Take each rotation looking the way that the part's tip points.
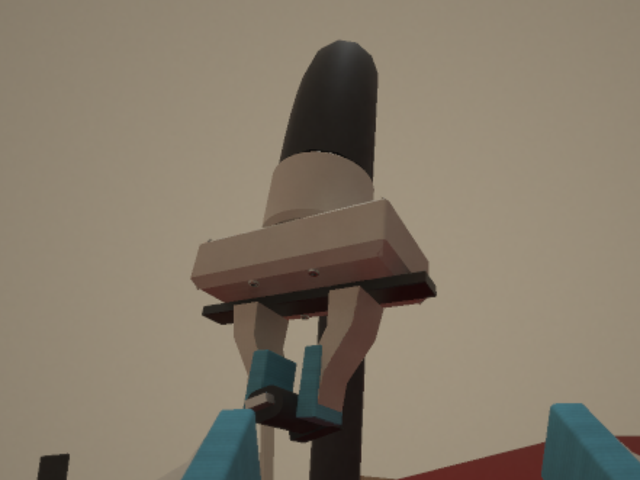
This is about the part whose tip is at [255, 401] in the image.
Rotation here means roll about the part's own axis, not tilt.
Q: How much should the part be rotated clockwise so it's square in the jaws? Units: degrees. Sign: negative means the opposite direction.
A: -19
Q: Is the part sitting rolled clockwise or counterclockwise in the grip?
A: clockwise
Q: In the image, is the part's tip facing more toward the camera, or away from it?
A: toward
